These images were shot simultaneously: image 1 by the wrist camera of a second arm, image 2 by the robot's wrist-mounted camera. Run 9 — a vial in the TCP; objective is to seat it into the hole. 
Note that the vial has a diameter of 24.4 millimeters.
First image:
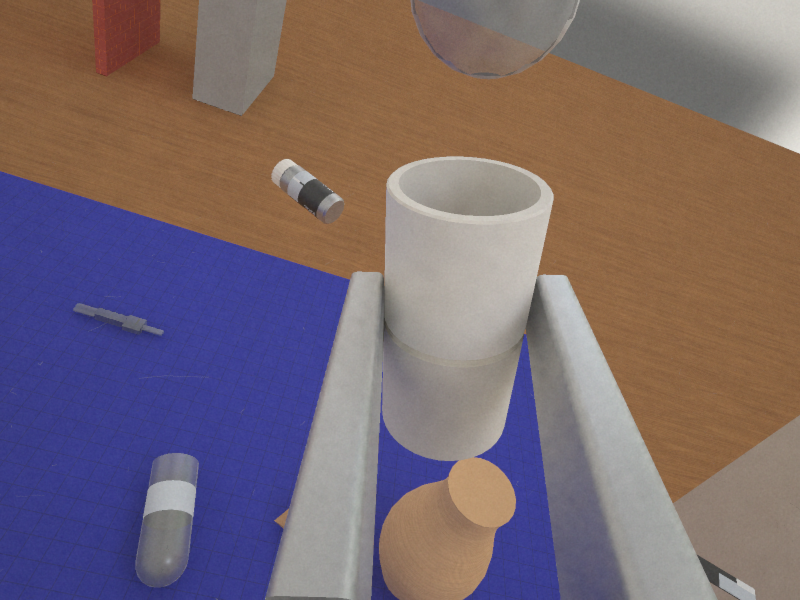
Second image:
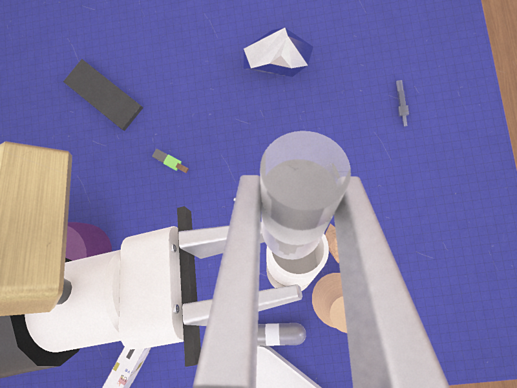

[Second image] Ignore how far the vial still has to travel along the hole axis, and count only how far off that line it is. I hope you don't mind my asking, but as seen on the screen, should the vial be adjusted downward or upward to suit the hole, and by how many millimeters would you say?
Upward, 0.7 mm
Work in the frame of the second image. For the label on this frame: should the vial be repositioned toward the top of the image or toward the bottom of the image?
Top
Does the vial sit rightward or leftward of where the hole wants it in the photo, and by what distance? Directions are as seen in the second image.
Leftward, 5.3 mm
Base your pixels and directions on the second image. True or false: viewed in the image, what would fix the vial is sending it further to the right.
True
